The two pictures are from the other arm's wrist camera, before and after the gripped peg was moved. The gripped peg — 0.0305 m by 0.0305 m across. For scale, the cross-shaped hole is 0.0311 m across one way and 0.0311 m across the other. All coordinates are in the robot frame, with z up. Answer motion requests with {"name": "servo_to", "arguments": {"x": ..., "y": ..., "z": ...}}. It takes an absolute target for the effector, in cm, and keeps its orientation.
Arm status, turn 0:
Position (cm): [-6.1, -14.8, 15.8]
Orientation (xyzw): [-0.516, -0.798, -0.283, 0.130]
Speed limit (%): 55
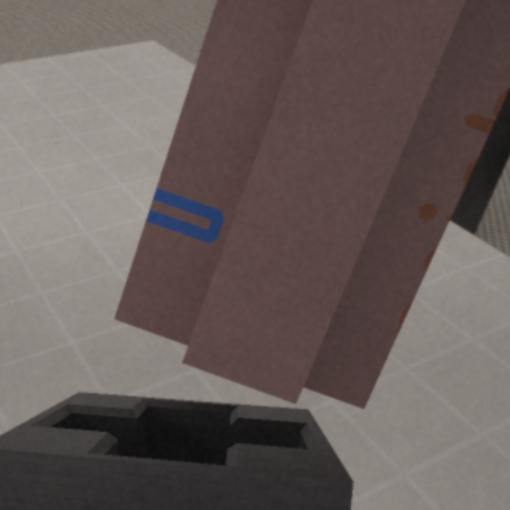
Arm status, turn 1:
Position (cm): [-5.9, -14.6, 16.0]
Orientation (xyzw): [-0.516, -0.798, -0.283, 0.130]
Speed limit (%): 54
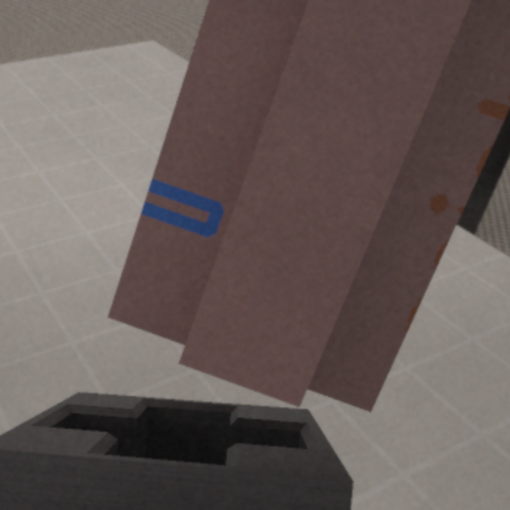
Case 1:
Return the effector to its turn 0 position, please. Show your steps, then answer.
Now at [-5.9, -14.6, 16.0]
Move by [-0.2, -0.2, -0.2]
x: -5.9 - 0.2 = -6.1
y: -14.6 - 0.2 = -14.8
z: 16.0 - 0.2 = 15.8
Answer: {"name": "servo_to", "arguments": {"x": -6.1, "y": -14.8, "z": 15.8}}
